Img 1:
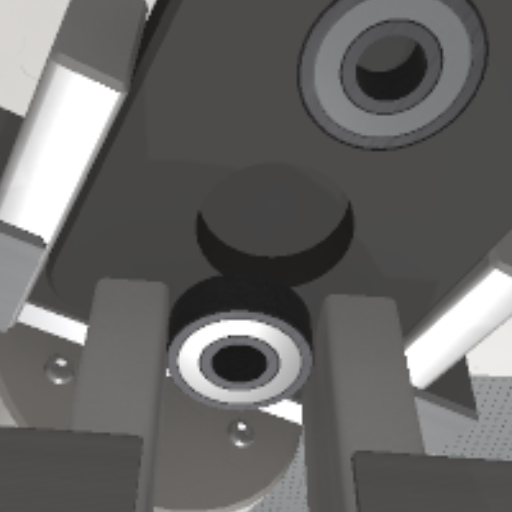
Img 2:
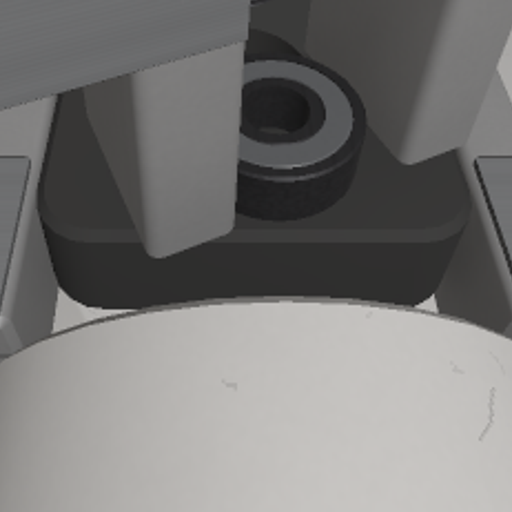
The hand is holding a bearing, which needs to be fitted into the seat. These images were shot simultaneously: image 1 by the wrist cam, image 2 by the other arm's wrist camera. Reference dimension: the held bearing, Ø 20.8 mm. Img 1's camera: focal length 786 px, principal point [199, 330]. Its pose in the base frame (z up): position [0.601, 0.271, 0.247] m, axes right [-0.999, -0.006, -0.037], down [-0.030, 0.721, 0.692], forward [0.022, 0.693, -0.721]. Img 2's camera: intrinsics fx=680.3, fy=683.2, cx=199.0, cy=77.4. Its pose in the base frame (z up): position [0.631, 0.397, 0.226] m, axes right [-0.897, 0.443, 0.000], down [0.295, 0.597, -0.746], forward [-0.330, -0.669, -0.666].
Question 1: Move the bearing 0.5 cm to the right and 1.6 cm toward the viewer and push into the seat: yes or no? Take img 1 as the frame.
Yes. It's already straight, so go ahead.
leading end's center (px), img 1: [239, 327]
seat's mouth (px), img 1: [274, 230]
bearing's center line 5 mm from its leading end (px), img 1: [239, 351]
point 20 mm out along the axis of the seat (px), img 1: [278, 336]
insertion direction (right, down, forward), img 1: [0.04, -0.70, 0.71]
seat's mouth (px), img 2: [235, 72]
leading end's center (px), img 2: [271, 151]
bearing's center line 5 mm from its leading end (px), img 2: [274, 122]
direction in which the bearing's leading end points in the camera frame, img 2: [0.00, 0.74, 0.68]
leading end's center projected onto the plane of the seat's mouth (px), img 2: [270, 161]
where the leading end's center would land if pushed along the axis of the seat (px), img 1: [239, 318]
